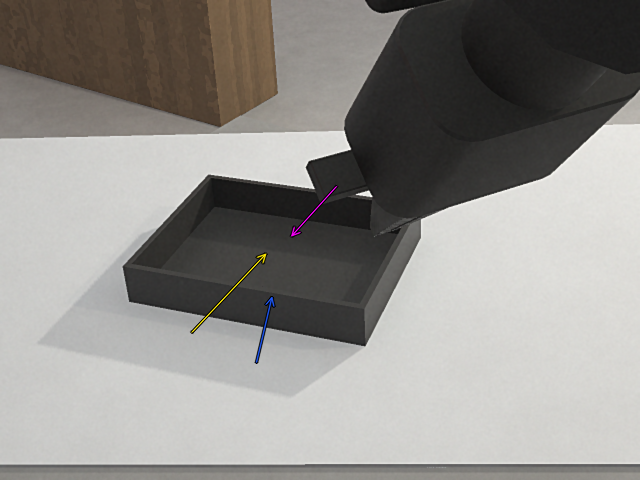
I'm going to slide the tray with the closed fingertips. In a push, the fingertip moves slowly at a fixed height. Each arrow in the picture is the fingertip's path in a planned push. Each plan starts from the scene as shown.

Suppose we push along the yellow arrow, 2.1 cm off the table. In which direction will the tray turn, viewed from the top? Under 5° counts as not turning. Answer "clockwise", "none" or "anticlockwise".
none

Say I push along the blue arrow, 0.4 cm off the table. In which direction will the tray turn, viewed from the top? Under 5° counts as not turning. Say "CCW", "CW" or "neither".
neither
